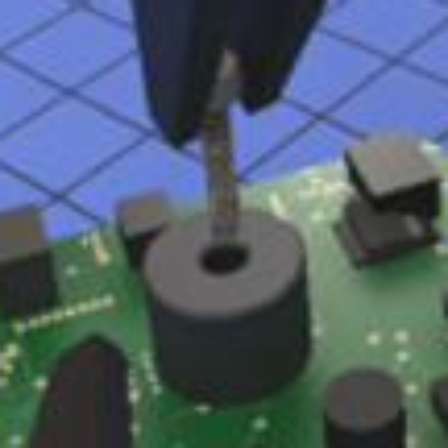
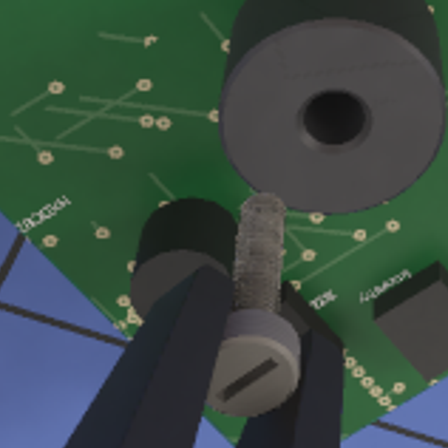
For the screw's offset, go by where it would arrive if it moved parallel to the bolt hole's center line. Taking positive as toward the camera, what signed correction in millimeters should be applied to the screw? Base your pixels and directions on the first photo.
-5.2 mm
